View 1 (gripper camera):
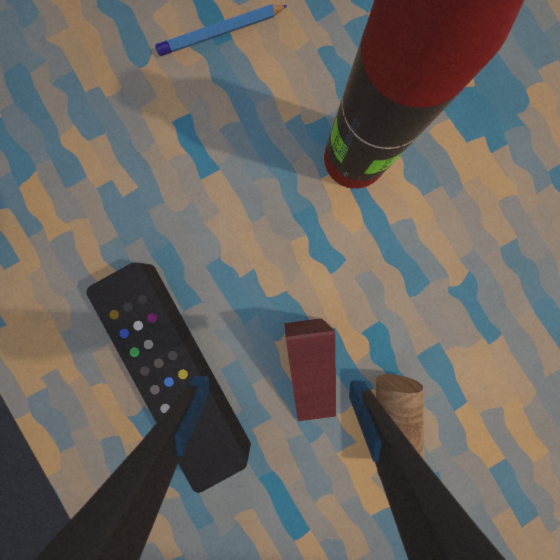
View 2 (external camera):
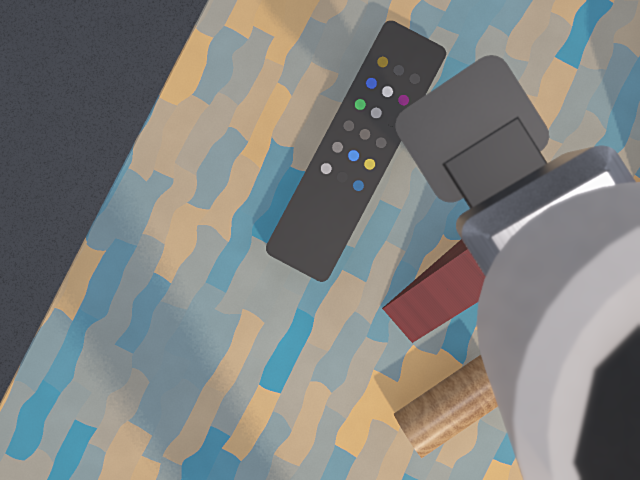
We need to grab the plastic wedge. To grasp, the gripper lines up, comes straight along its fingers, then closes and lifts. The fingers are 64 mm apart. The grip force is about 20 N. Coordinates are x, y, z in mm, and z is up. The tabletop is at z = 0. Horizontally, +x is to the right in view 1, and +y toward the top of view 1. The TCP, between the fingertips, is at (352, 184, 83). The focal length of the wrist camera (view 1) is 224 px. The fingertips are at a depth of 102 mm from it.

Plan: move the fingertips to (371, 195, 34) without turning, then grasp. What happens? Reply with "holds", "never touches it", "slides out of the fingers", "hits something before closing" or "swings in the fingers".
holds
